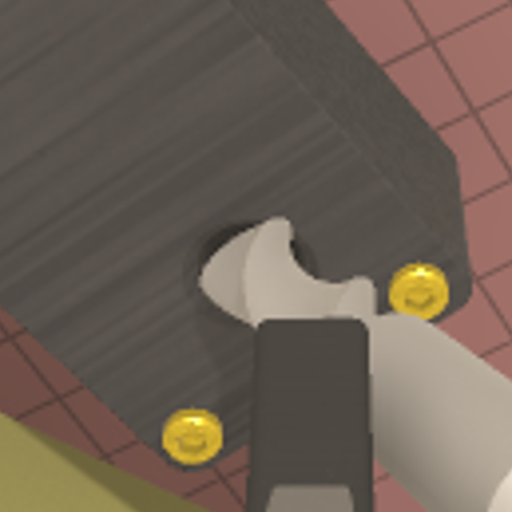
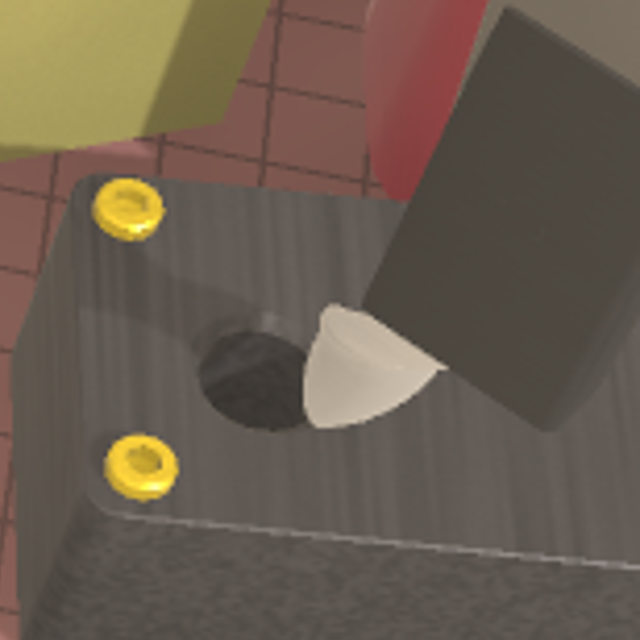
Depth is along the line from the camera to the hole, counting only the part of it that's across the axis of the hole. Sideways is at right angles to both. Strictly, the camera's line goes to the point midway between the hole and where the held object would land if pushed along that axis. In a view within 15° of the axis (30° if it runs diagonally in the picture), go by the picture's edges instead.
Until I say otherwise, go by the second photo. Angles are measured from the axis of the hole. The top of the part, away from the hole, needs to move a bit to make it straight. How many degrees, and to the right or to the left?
13° to the left
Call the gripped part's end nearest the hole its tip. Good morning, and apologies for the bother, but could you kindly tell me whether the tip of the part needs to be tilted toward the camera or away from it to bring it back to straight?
Toward
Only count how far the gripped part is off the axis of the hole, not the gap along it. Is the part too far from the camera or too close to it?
Too close to the camera, by 1.4 mm.
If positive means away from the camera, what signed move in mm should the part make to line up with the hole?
+1.4 mm
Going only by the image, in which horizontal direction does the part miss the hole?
Rightward
